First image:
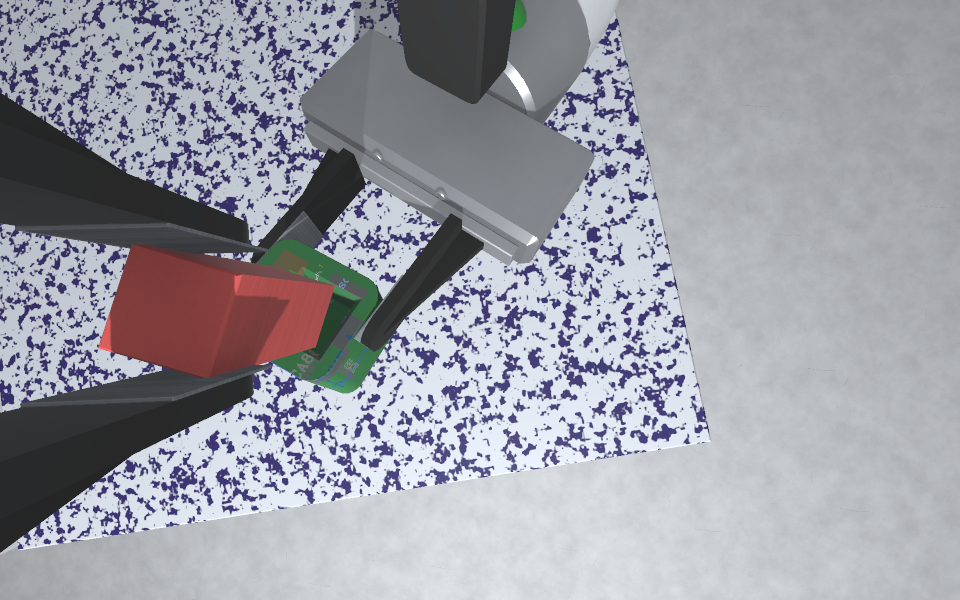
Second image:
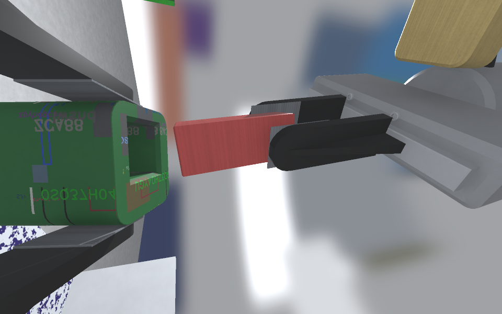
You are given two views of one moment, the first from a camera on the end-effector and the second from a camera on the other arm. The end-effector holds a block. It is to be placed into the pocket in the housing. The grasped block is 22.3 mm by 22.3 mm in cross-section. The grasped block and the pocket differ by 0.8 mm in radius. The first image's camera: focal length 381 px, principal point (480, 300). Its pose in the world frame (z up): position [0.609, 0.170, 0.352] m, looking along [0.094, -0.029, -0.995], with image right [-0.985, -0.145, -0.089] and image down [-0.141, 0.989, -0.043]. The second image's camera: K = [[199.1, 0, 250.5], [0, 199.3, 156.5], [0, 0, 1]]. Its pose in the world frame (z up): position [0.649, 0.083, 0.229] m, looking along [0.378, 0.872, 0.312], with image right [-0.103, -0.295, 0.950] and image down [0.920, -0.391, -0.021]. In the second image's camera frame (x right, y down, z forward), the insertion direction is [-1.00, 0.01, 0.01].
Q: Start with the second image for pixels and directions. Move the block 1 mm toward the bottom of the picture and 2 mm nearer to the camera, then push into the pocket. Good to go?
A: No. Tilt the block's tail end 8 degrees toward the bottom of the picture and 17 degrees nearer to the camera, pivoting on its tip. Roll it 12 degrees clockwise, as seen from its tail end. Then make that move, and push it straight in.

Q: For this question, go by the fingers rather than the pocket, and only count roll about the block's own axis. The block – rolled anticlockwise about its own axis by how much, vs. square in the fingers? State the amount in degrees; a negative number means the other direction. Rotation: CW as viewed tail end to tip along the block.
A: -19

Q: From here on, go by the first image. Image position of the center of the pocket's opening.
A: (310, 311)

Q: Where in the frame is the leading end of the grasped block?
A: (294, 306)

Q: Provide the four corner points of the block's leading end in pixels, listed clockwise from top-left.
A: (274, 268), (333, 286), (315, 344), (255, 327)

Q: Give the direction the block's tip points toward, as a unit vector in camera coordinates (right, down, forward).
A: [-0.04, 0.00, 1.00]

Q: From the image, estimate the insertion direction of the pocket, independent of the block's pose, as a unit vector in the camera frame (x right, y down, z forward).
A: [-0.07, 0.32, 0.94]

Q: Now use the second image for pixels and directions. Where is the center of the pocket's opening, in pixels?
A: (146, 149)

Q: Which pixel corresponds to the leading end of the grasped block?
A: (178, 147)

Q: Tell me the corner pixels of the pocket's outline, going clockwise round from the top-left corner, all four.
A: (129, 121), (158, 126), (160, 171), (132, 179)

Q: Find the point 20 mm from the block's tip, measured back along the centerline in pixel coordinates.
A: (219, 141)

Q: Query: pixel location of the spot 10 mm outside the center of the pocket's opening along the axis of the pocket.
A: (168, 149)

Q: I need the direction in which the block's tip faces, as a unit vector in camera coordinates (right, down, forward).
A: [-0.95, 0.16, -0.27]

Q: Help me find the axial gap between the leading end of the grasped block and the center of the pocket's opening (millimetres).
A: 14

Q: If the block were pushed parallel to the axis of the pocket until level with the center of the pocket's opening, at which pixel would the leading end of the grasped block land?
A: (149, 147)

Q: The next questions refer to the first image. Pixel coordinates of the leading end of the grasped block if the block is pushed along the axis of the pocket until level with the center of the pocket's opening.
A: (308, 318)

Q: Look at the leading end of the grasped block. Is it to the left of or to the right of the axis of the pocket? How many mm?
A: 0 mm
